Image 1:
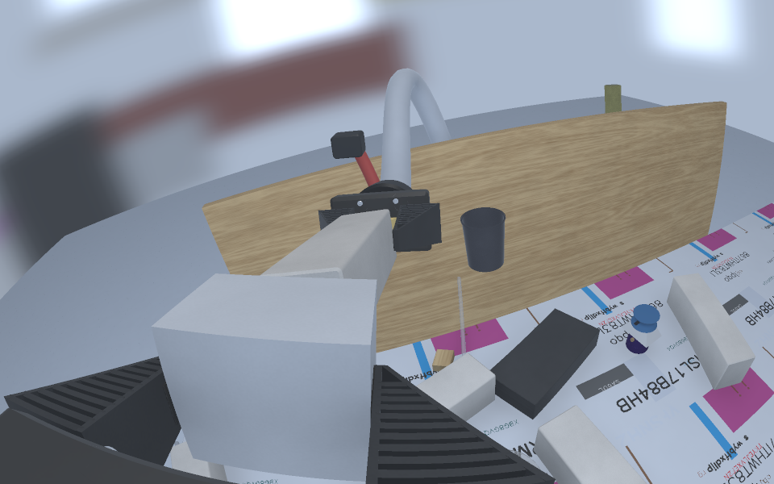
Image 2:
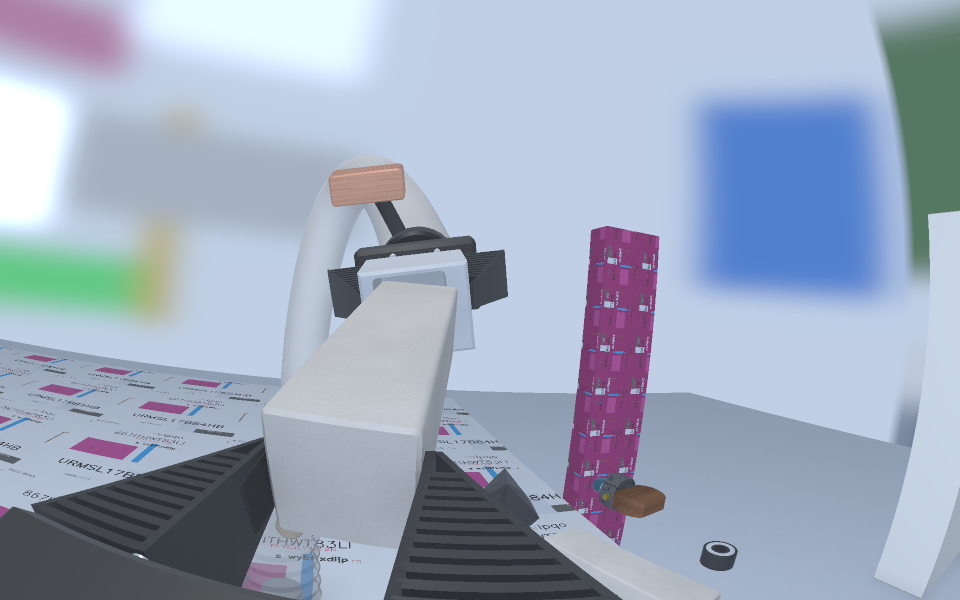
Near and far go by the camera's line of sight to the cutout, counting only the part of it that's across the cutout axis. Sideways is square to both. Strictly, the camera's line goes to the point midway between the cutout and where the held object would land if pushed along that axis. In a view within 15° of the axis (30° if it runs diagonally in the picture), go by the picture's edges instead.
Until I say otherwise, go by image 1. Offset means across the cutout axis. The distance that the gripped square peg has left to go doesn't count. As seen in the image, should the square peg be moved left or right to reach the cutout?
Right
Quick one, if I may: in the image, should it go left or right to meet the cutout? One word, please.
right
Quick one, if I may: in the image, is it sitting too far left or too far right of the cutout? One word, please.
left
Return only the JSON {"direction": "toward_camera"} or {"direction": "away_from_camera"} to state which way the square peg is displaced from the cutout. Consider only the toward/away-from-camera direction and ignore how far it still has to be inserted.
{"direction": "away_from_camera"}
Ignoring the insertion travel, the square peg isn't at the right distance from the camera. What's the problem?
It's too far from the camera.
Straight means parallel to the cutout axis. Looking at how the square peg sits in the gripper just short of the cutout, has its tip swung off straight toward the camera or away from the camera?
Its tip has swung 4° away from the camera.
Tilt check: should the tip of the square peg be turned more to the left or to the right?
right
